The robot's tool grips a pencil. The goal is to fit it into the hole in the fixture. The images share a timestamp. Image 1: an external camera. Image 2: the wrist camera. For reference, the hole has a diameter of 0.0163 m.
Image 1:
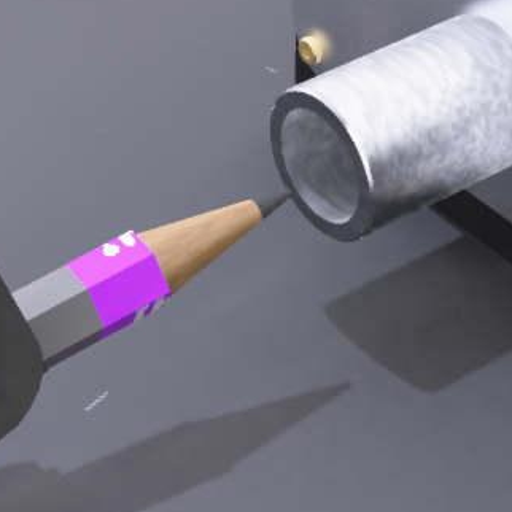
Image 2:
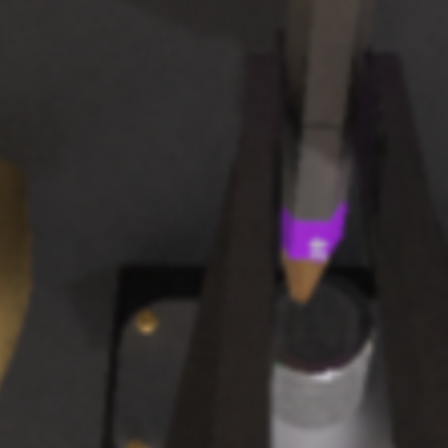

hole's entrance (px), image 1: [318, 166]
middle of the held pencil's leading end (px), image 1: [289, 192]
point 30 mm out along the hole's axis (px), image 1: [130, 252]
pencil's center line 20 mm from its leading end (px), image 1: [159, 262]
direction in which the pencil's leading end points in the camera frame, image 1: [0.84, -0.43, 0.32]
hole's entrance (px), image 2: [315, 322]
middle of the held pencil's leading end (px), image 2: [298, 310]
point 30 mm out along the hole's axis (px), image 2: [319, 242]
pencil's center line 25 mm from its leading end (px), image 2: [308, 223]
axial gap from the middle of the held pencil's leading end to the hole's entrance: 7.3 mm
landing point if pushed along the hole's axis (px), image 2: [298, 327]
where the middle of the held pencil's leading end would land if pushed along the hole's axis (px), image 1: [333, 172]

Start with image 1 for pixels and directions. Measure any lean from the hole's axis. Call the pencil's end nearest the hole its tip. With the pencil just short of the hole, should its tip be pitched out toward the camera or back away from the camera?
Back away from the camera

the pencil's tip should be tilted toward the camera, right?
no

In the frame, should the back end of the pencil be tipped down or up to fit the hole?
up

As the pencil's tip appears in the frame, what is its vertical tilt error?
Tip tilted up

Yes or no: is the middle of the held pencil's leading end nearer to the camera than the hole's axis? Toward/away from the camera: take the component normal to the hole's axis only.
yes

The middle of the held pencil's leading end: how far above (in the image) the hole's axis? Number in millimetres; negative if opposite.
-1.5

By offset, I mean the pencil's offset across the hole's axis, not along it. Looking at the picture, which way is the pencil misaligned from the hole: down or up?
Down

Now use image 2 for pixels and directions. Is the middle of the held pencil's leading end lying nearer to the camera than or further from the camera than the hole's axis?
nearer

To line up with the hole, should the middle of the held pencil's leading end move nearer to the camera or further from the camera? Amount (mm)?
1.1 mm further

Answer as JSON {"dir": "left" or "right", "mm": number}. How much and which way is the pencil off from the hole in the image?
{"dir": "left", "mm": 3.1}

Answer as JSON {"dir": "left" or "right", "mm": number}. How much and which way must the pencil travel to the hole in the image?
{"dir": "right", "mm": 3.1}

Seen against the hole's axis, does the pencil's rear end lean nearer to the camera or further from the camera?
further

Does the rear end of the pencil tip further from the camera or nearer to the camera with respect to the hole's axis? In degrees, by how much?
8° further
